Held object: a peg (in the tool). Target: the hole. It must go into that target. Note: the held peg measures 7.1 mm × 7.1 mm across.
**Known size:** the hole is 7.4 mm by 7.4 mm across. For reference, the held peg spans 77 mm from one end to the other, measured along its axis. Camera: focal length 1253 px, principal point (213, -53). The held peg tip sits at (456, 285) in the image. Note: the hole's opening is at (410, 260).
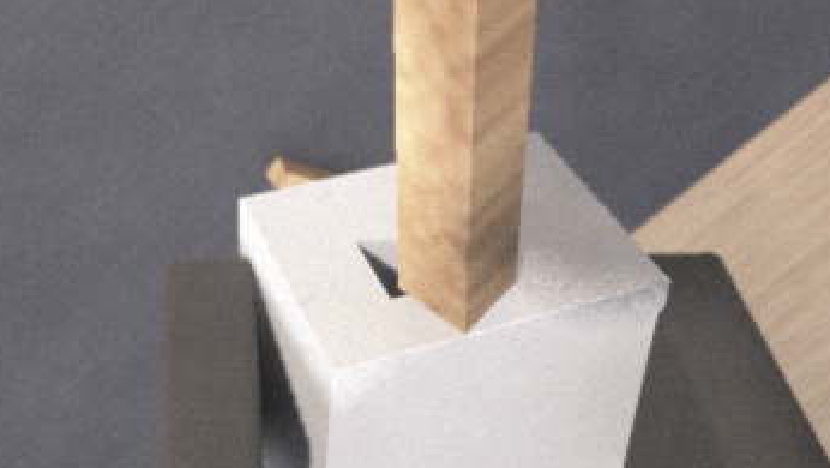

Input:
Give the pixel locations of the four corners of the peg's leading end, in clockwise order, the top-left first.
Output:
(398, 287), (449, 239), (515, 282), (464, 334)

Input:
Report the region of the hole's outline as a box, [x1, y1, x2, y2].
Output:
[354, 223, 467, 299]

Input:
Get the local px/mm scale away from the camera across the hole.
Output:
7.9

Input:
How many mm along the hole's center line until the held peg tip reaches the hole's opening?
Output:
0.7 mm

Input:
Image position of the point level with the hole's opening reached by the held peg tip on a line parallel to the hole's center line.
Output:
(455, 291)

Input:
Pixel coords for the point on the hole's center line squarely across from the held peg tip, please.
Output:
(411, 253)

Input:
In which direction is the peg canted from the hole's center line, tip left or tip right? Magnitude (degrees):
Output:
4° right

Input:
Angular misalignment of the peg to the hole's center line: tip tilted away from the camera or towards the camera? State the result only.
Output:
Away

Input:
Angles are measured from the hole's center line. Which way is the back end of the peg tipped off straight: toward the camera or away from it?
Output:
The back end is tipped toward the camera.

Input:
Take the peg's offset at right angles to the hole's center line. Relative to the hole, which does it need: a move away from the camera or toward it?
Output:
away

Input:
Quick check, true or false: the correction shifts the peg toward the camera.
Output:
False

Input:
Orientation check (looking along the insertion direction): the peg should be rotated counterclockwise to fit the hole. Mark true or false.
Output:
False

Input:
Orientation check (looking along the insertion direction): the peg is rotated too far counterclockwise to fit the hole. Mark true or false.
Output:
True

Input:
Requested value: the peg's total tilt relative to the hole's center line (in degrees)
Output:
8
